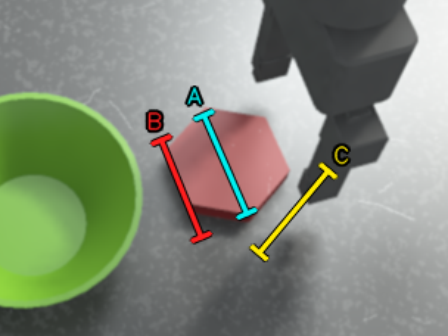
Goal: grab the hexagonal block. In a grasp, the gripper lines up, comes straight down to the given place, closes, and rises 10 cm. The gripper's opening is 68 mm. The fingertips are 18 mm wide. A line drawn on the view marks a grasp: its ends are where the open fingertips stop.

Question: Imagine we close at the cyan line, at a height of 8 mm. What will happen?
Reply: A finger hits the hexagonal block on the way in.
